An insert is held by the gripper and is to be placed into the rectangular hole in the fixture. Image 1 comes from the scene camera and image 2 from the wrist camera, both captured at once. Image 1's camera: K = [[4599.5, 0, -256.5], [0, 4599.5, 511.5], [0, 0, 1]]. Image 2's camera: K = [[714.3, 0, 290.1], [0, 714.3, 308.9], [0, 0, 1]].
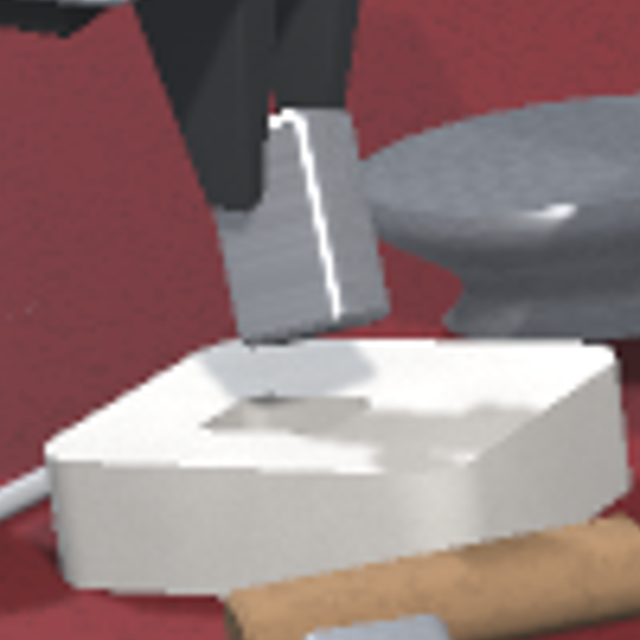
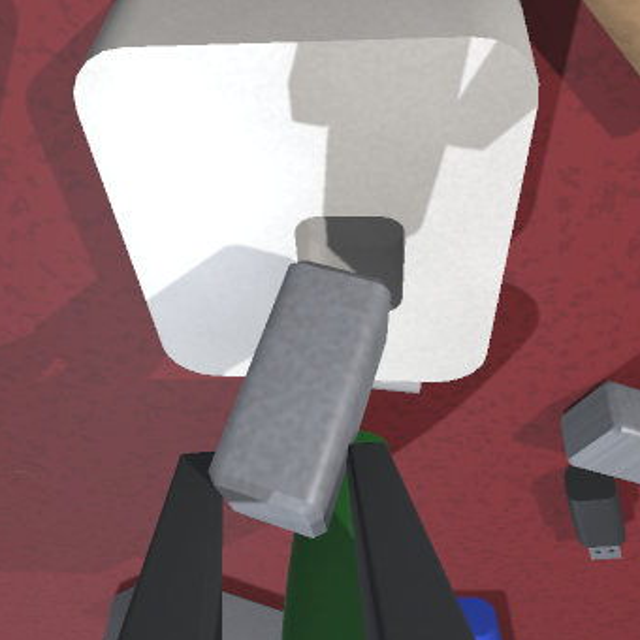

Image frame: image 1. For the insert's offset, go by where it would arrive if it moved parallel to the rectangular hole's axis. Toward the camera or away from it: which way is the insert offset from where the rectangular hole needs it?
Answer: Toward

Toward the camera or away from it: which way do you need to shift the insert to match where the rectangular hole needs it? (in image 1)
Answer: Away

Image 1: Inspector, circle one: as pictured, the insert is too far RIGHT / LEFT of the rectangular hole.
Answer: Right

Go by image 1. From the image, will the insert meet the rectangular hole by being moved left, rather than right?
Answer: Yes

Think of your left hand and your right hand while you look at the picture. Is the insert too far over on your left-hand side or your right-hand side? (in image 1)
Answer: It's too far over on the right-hand side.

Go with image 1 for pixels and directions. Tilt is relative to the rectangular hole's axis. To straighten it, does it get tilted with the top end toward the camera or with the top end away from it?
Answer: Top toward

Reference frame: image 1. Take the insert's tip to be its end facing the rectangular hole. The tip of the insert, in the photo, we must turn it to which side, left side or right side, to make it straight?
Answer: left

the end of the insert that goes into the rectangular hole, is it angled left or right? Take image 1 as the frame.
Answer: right

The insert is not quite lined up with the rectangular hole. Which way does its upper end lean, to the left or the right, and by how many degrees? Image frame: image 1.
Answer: To the left, 3°
